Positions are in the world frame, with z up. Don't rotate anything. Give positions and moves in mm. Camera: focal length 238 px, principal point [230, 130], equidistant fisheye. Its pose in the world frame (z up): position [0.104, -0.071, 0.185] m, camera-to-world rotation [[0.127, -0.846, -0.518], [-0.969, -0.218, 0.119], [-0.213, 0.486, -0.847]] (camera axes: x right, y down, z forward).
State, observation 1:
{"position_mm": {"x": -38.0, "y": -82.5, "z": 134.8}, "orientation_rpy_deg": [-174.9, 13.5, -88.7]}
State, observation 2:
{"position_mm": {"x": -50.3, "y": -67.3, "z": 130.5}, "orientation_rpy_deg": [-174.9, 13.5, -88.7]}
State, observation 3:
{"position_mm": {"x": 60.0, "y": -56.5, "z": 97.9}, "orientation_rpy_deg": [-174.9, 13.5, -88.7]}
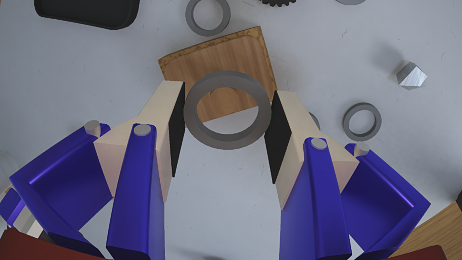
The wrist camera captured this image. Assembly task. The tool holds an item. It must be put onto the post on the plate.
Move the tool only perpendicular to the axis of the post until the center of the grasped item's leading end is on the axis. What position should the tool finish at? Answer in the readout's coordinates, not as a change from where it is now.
{"x": 52.9, "y": -56.5, "z": 98.7}
